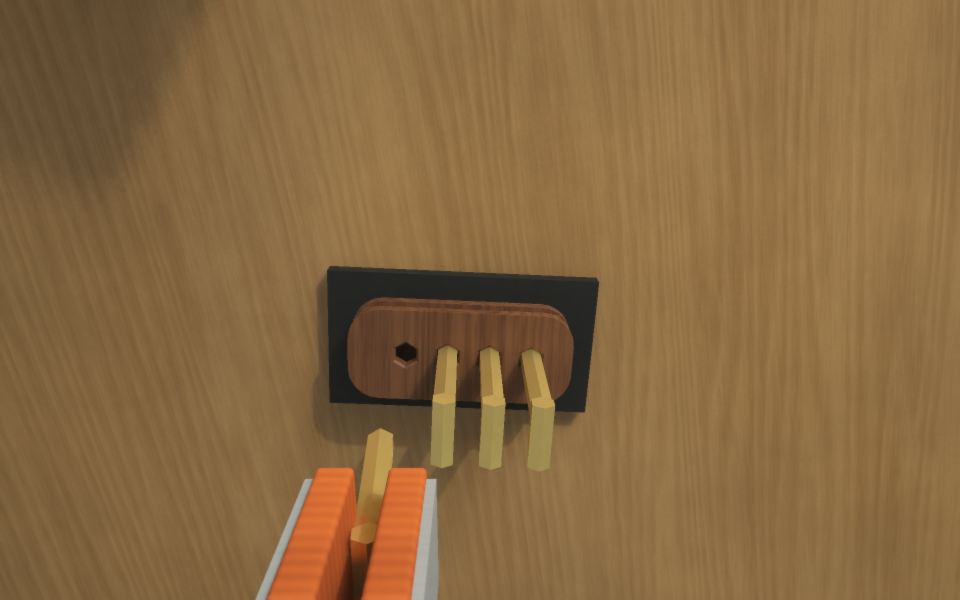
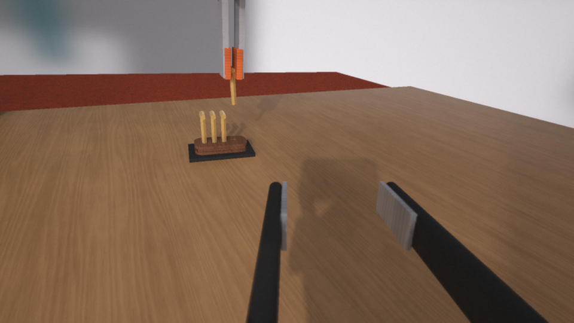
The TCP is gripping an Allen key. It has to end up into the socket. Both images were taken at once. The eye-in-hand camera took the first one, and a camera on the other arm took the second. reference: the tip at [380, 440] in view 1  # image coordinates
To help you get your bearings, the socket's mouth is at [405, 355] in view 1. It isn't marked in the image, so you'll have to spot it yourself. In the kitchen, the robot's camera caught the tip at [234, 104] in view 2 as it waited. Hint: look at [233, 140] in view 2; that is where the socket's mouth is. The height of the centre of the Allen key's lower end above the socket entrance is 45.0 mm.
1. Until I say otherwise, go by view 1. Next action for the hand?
Swing the Allen key's rear end 3 deg left and 4 deg to the far side, pivoting on its tip. Twist it 3 deg clockwise, as seen from its rear end. Move the Allen key 1 mm right and 1 mm to the near side. Then push it straight in.
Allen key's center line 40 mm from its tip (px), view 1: [368, 554]
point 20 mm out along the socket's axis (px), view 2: [233, 125]
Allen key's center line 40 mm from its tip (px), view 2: [231, 68]
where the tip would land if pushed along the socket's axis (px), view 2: [234, 139]
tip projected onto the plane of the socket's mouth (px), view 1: [400, 357]

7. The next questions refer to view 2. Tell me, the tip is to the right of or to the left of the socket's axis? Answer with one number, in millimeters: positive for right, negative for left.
1

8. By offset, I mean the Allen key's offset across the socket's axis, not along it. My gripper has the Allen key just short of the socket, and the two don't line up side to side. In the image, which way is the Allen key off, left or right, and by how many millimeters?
Right, 1 mm
